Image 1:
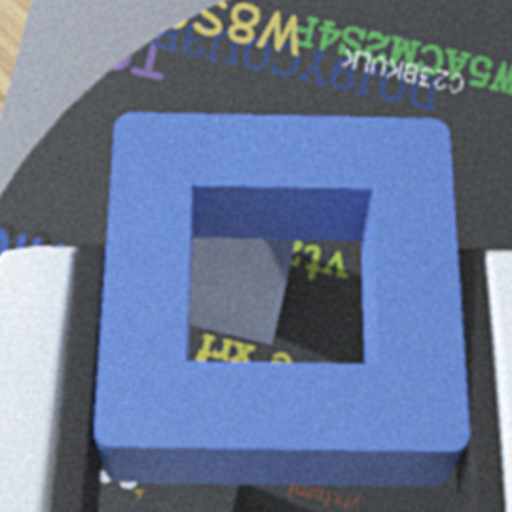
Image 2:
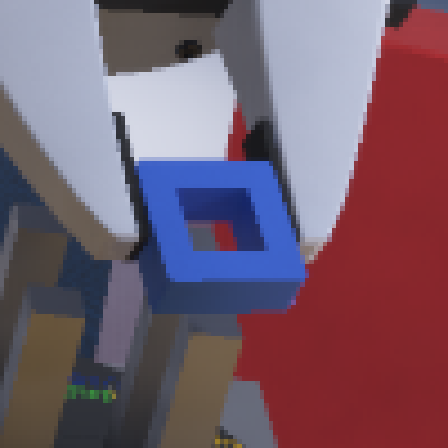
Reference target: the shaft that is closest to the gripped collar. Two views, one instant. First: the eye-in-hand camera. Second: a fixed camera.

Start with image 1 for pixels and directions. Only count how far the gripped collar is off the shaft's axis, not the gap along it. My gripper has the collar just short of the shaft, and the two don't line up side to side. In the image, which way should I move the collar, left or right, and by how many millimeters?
Left, 4.0 mm
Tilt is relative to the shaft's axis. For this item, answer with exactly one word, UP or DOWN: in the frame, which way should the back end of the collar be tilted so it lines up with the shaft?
DOWN
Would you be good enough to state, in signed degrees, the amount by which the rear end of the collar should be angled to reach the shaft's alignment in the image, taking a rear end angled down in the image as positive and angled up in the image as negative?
+22°
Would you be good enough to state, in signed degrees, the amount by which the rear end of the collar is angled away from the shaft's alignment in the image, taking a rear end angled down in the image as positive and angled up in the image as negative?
-22°
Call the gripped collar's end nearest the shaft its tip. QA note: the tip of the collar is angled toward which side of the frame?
Left
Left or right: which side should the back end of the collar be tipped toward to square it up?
Left
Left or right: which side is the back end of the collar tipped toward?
Right
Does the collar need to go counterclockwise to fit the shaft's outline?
No
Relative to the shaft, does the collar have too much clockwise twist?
No.
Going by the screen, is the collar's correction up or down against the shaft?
The correction is up on the screen.
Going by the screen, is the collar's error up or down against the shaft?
The error is down on the screen.
